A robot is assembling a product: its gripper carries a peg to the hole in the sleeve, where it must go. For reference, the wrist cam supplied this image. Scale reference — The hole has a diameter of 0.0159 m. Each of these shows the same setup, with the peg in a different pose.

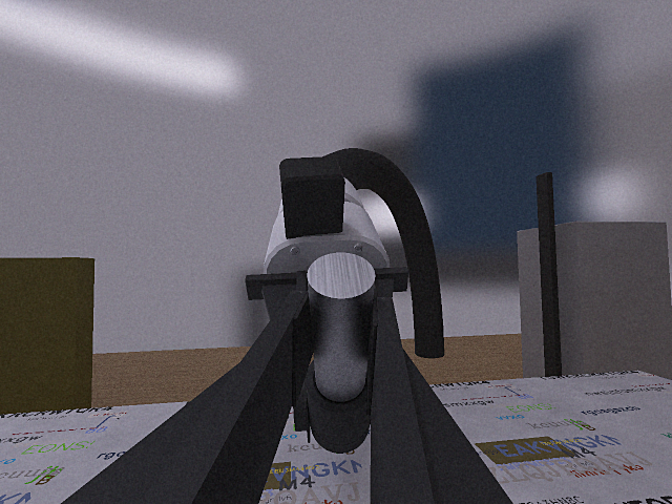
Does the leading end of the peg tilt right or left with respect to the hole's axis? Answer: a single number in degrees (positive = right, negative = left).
0
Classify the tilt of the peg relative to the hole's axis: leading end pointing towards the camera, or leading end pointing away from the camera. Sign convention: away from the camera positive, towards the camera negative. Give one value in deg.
0
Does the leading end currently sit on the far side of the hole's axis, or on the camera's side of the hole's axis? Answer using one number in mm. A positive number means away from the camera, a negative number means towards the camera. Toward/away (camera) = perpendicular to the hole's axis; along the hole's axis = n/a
0.0
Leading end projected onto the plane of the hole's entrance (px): (340, 377)

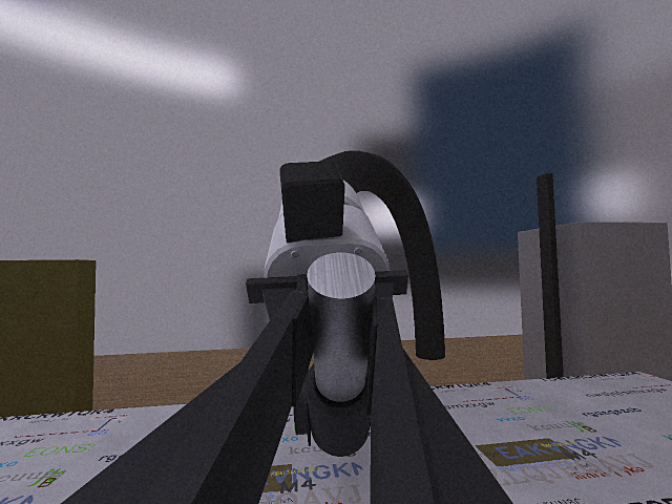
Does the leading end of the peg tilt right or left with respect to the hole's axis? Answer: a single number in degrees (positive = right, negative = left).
0
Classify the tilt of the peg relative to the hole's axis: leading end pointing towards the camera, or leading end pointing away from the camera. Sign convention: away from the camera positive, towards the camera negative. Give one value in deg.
0
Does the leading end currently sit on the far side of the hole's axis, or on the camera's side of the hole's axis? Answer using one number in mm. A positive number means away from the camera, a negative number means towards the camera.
0.2
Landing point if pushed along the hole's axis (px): (340, 381)
